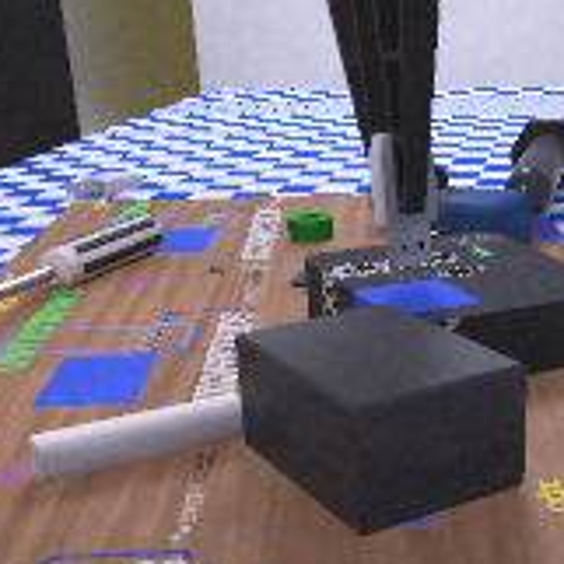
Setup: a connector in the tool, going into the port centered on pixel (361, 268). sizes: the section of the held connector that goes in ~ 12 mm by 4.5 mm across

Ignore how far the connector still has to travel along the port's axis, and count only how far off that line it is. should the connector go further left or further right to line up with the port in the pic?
further left
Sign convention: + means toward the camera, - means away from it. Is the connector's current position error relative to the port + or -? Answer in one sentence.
The error is +.
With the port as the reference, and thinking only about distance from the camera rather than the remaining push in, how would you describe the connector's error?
Closer to the camera than the target
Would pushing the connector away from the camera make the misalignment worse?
No
